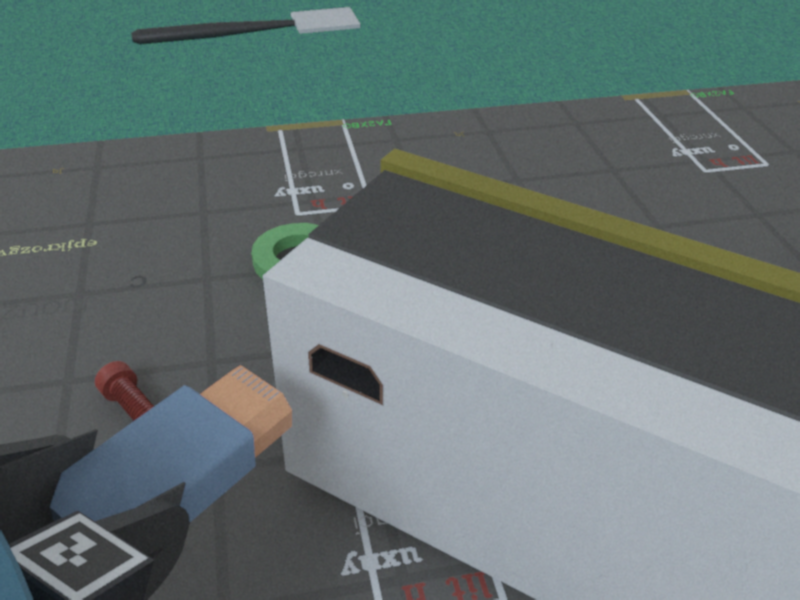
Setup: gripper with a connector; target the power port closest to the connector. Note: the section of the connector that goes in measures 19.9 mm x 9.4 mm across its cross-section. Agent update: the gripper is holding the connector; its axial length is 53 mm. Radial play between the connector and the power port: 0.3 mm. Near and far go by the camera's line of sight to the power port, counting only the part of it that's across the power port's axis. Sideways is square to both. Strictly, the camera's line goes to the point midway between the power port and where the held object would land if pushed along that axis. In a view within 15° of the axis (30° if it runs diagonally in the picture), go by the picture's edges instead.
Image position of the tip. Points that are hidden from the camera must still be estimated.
(262, 392)
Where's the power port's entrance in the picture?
(345, 372)
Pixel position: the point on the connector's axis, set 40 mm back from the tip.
(128, 496)
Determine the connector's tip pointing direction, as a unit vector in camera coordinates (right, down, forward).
[0.61, -0.48, 0.63]
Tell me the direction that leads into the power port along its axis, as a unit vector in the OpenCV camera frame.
[0.51, -0.54, 0.67]
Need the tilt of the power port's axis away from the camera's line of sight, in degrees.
54 degrees
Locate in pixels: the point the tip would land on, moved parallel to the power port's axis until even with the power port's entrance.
(300, 354)
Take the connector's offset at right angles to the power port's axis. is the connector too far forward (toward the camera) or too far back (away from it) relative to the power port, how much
too far back, 7.8 mm
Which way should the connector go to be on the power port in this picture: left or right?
right
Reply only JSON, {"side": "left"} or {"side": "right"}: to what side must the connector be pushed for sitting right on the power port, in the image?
{"side": "right"}
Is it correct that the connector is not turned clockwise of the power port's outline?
No
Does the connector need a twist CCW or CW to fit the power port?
It needs a 4° twist CCW.
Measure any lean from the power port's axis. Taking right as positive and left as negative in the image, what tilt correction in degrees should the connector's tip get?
-6°
